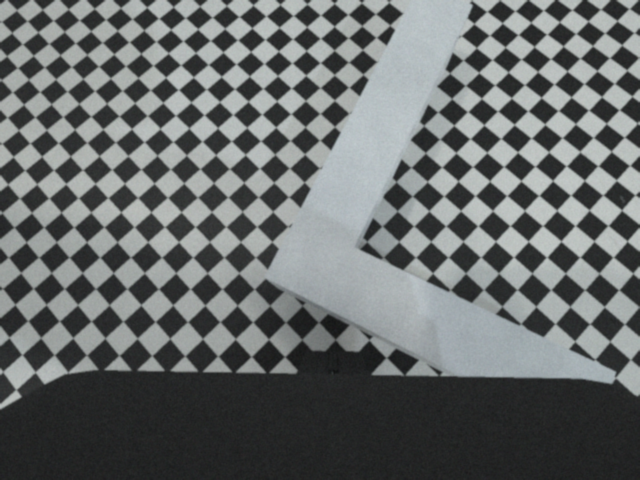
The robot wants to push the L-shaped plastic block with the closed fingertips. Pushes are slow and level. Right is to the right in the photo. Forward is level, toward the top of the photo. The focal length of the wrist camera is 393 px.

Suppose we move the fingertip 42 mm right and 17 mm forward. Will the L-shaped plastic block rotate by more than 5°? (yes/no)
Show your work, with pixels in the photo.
The push goes from (332, 368) to (446, 319).
In the photo, it goes mostly right.
The center of mass is at (401, 223). Projected to the push's height, it's at (397, 229).
The push's line passes below the center of mass.
Pushing right, below the center of mass, turns it counterclockwise.
Answer: yes
